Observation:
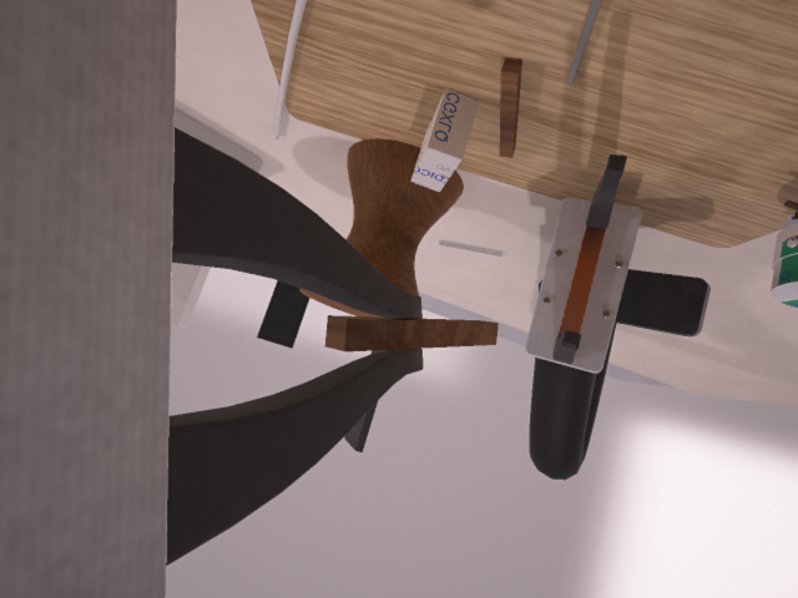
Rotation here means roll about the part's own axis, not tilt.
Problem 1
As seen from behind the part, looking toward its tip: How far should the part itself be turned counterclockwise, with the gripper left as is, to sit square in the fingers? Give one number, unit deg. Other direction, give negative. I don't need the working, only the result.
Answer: 8
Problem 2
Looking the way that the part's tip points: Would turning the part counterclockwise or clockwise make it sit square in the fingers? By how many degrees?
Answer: 8 deg counterclockwise
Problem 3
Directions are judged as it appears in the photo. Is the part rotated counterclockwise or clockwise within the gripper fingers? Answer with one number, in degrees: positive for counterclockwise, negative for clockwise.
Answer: -8
